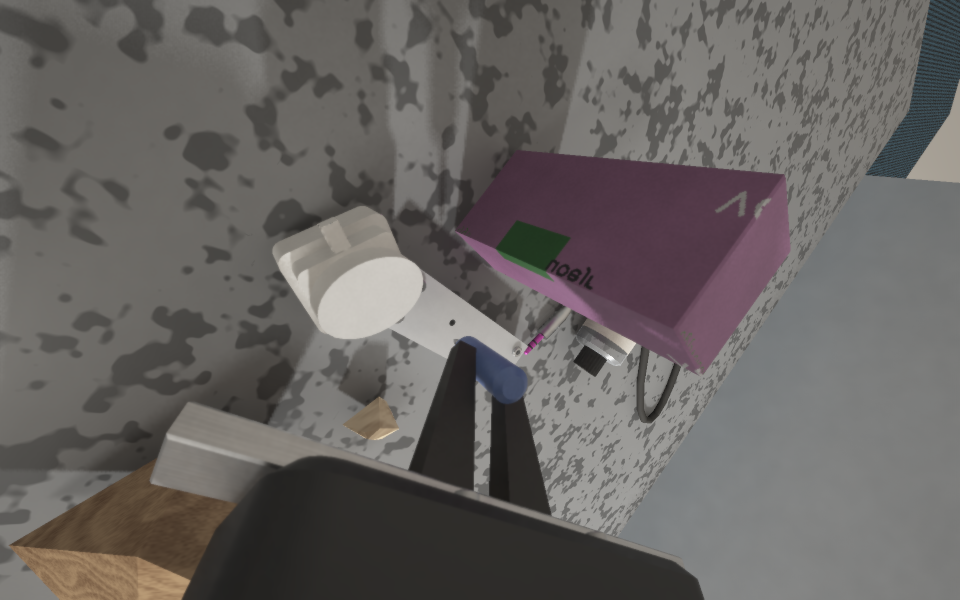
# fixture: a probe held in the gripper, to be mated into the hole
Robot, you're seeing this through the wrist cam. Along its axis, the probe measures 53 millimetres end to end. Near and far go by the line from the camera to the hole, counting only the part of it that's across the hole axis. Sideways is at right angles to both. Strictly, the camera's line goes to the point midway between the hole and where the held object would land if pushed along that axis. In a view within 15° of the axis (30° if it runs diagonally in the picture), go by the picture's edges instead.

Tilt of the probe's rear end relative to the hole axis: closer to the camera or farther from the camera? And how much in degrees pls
18.7° closer

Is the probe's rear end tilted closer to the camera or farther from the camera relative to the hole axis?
Closer
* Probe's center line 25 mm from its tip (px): [476, 357]
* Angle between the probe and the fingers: 40.1°

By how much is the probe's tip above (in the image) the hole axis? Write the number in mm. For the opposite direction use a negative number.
-4.8
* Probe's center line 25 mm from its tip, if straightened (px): [489, 371]

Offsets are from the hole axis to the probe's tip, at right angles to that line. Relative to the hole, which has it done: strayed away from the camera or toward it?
toward

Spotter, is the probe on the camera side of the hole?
Yes
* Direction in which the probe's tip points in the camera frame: [-0.37, -0.14, 0.92]
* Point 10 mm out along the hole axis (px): [464, 333]
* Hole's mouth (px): [452, 322]
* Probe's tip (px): [453, 339]

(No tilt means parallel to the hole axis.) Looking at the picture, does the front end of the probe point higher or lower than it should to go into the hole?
lower
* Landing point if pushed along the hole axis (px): [443, 330]
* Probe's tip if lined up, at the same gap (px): [463, 331]
